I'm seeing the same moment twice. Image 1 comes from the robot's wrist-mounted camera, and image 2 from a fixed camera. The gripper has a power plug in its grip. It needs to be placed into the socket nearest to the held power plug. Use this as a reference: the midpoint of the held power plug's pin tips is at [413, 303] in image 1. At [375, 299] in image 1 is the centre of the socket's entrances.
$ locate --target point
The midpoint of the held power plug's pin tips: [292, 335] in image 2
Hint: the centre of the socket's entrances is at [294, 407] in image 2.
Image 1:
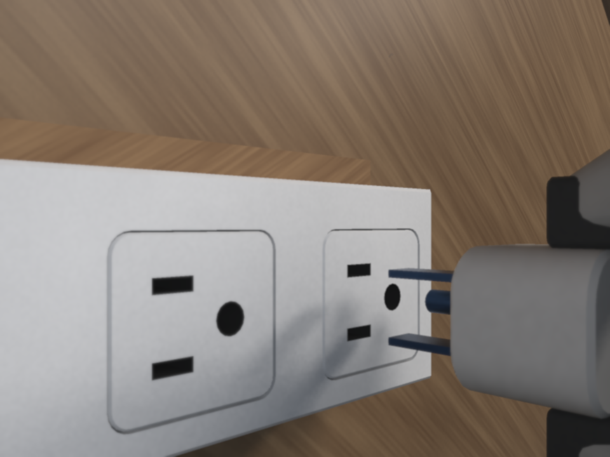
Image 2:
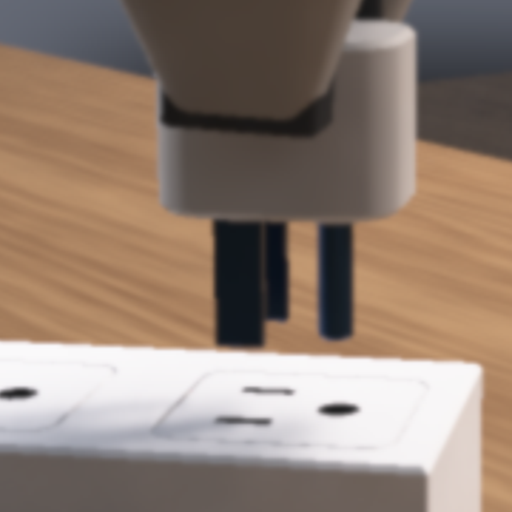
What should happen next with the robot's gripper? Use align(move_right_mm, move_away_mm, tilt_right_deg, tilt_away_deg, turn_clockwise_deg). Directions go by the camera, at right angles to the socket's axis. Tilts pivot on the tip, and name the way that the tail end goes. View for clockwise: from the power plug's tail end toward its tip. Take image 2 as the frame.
align(0.2, -0.1, 0, 0, 0)
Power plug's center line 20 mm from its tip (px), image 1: [508, 313]
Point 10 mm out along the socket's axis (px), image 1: [415, 303]
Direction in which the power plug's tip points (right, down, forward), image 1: [-0.70, 0.00, 0.72]
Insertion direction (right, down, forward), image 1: [-0.70, 0.00, 0.71]
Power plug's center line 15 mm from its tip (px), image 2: [290, 223]
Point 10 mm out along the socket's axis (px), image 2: [293, 333]
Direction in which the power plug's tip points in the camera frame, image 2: [-0.01, 0.98, 0.18]
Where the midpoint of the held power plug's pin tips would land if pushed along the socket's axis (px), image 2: [292, 407]
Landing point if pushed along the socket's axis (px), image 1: [374, 299]
